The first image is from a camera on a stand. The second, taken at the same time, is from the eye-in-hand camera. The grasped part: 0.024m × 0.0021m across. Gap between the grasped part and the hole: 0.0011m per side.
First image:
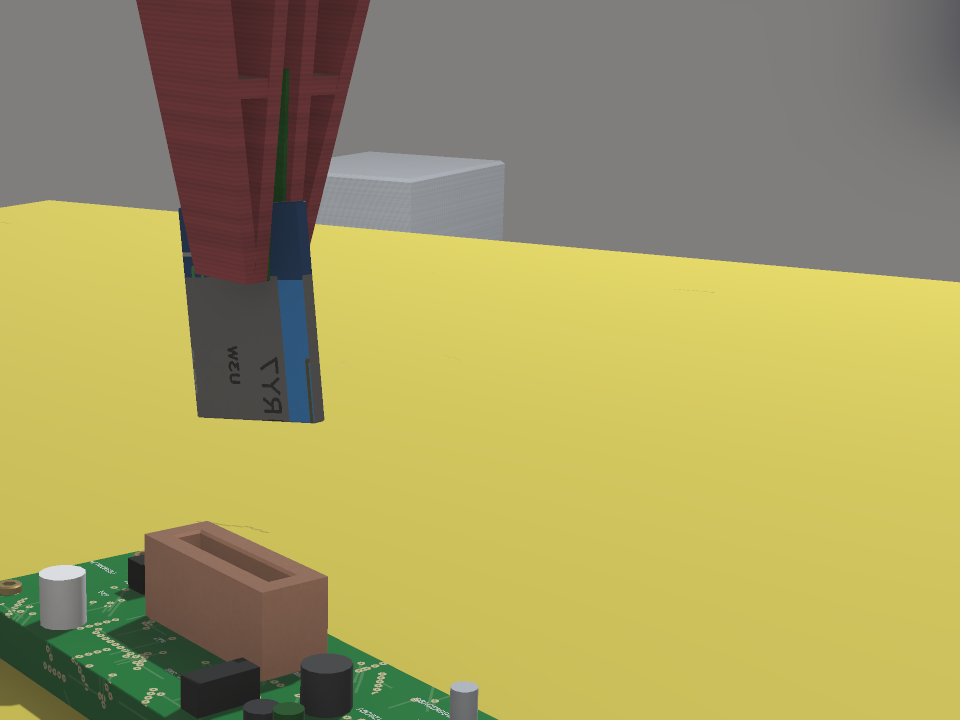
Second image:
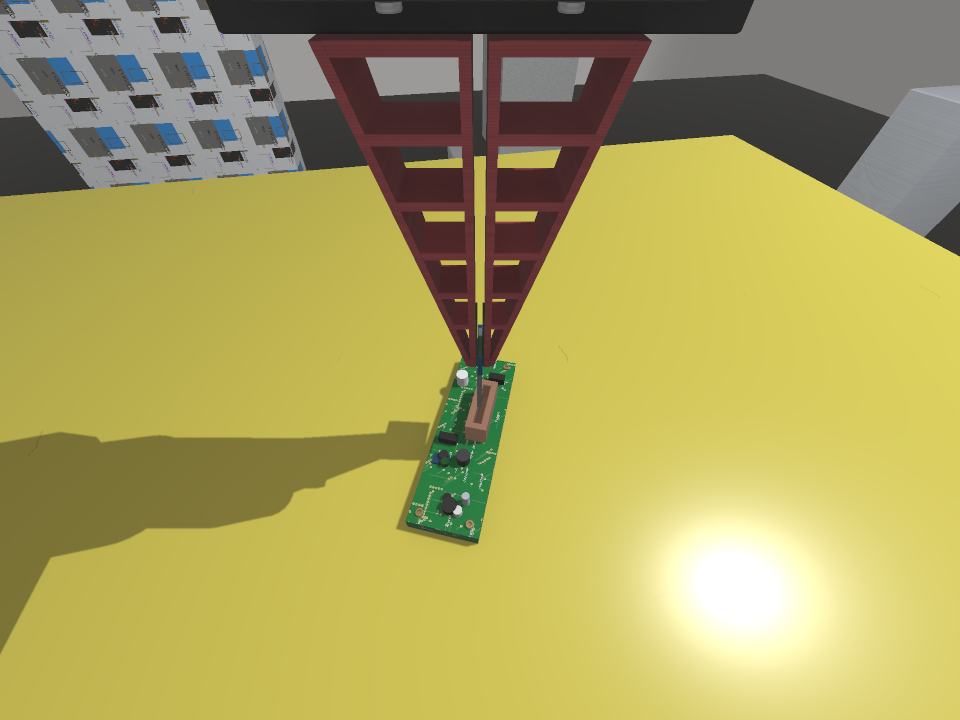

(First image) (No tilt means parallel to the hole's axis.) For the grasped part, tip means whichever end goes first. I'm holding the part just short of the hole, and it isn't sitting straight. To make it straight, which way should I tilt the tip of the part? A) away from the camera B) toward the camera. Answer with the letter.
A
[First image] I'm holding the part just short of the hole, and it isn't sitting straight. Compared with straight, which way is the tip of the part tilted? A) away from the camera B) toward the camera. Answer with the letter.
B
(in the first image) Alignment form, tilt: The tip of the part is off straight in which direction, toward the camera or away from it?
The tip is off straight by 6° toward the camera.
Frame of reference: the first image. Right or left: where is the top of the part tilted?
left
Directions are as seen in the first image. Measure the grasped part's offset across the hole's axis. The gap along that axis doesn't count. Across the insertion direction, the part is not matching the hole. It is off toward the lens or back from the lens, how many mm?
Toward the lens, 6 mm.
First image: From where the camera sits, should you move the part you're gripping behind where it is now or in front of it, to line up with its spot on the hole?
Behind
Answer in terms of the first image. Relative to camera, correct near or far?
Far
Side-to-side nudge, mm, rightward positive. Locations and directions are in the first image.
-4 mm
